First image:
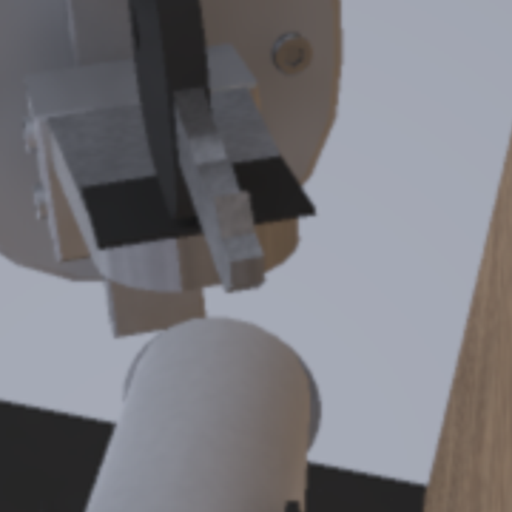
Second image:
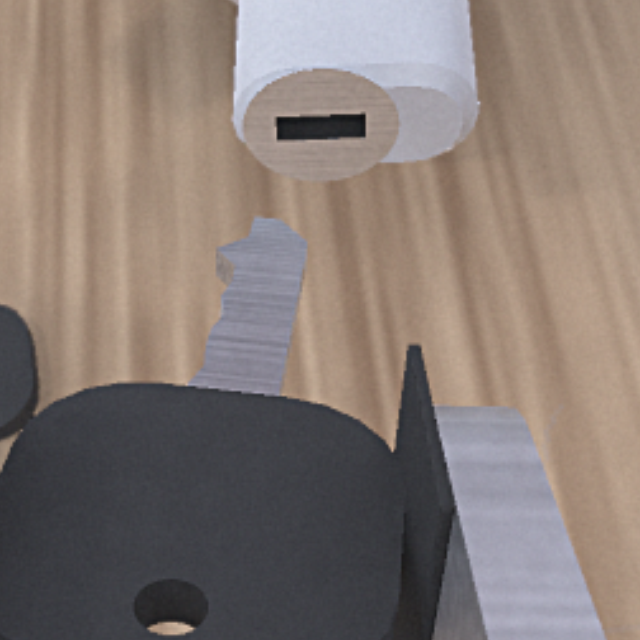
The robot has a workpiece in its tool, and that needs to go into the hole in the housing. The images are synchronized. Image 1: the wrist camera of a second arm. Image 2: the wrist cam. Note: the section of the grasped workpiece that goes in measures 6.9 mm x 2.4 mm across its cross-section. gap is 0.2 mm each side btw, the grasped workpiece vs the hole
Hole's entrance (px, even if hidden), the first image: (221, 407)

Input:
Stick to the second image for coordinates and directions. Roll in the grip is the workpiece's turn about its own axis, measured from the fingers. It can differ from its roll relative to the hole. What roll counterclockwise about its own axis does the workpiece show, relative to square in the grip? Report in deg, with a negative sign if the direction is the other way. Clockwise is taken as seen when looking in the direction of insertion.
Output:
0
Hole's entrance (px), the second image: (320, 127)

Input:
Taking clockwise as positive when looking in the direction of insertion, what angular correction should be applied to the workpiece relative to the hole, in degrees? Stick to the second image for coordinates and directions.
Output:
-5°

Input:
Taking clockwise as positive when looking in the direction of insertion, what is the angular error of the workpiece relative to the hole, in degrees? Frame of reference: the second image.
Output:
5°
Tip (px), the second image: (266, 231)
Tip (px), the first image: (247, 271)

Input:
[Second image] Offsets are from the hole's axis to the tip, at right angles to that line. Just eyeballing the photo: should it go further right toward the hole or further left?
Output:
It should go further right.

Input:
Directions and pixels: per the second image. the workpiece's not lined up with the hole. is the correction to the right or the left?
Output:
to the right

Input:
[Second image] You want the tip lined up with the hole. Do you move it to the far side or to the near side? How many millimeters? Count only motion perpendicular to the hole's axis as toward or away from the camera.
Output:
0.5 mm to the near side

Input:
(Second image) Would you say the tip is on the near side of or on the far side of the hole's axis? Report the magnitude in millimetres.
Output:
0.5 mm to the far side
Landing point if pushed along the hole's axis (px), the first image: (226, 350)

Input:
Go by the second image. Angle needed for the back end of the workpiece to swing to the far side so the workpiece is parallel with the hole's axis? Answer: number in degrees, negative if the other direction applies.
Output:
+18
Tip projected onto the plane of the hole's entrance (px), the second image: (269, 131)
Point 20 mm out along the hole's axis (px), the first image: (256, 268)
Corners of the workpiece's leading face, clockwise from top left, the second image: (254, 216), (280, 219), (279, 245), (253, 243)
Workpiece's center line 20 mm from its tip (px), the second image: (229, 384)
